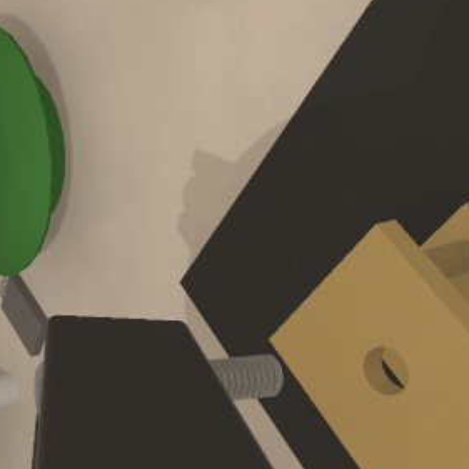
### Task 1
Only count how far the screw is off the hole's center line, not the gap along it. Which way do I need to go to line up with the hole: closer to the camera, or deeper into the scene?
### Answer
Closer to the camera.

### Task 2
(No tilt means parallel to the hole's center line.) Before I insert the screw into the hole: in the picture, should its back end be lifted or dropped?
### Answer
Dropped

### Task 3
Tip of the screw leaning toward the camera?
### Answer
Yes

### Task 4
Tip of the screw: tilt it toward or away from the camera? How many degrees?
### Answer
Away, 8.3°

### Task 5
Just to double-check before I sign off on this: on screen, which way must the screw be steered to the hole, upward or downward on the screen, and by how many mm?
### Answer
Downward, 4.4 mm

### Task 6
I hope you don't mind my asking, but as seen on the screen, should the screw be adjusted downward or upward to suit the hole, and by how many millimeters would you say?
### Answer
Downward, 4.4 mm

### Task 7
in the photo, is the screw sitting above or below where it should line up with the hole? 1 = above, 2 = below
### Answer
1
